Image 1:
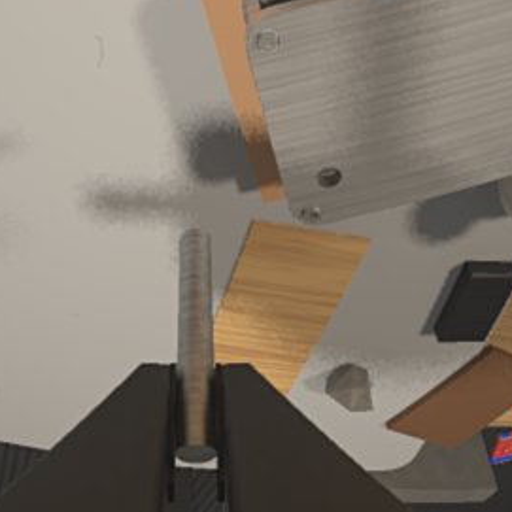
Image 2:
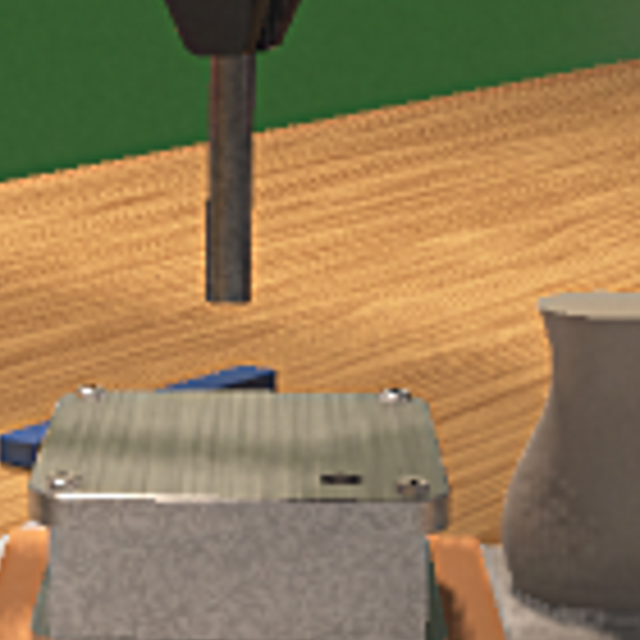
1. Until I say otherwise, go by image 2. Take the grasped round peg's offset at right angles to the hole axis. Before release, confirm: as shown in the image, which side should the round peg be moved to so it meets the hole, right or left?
Right
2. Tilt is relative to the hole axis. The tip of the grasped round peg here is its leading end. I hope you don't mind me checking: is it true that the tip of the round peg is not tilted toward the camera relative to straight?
No
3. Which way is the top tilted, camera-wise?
Away from the camera.
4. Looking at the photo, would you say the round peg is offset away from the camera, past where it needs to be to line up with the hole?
No
